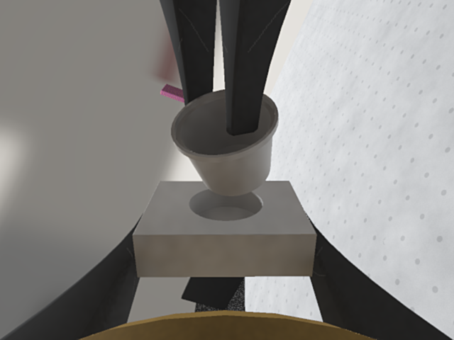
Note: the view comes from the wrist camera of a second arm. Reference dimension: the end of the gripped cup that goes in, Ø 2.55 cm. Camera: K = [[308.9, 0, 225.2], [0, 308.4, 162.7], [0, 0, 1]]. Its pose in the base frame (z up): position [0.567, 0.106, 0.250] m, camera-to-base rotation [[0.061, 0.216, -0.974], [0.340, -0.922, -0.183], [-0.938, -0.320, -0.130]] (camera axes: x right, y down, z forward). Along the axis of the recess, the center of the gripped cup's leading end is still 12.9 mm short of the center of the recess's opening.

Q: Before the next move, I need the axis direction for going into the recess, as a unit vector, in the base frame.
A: [-0.13, -0.93, -0.35]
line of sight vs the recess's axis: 63 deg

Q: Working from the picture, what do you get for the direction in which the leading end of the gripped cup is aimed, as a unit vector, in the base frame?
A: [-0.52, -0.70, -0.49]
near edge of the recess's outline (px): x=225, y=220

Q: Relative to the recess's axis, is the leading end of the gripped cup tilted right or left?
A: right

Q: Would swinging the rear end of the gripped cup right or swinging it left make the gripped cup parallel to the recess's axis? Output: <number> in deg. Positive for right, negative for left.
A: +10
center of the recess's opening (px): x=225, y=202
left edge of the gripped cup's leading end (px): x=201, y=172

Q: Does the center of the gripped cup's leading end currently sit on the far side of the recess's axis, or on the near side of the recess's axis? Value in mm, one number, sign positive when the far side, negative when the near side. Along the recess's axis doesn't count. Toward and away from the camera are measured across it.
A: +1.7

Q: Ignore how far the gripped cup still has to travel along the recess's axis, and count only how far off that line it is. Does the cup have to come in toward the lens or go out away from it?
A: in
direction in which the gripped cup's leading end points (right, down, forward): [0.19, 0.69, 0.70]

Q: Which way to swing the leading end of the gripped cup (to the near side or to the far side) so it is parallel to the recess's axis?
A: near side

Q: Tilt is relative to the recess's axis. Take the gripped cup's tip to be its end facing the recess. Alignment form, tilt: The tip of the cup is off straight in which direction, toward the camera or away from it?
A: The tip is off straight by 26° away from the camera.
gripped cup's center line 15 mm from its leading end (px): x=228, y=137
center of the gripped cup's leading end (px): x=235, y=168

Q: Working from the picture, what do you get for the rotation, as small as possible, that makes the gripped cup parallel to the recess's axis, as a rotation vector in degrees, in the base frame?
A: [-13, -7, 24]
